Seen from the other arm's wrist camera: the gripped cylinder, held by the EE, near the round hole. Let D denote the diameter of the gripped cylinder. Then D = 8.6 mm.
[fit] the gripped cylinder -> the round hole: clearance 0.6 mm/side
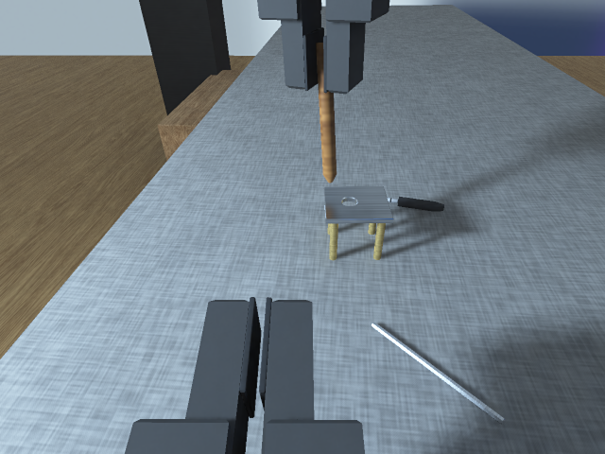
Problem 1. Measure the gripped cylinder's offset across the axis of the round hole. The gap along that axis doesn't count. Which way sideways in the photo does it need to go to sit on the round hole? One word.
right
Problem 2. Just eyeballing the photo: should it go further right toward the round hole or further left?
It should go further right.
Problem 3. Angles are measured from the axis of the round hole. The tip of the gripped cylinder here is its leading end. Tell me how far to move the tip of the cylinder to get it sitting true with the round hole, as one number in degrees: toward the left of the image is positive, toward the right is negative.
4°
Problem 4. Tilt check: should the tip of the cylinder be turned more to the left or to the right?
left
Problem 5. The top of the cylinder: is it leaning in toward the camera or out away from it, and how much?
Out away from the camera, 11 degrees
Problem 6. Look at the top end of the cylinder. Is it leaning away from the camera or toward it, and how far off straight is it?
Away from the camera, 11 degrees
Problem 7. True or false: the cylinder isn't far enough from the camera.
False
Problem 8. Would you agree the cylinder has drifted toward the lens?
No
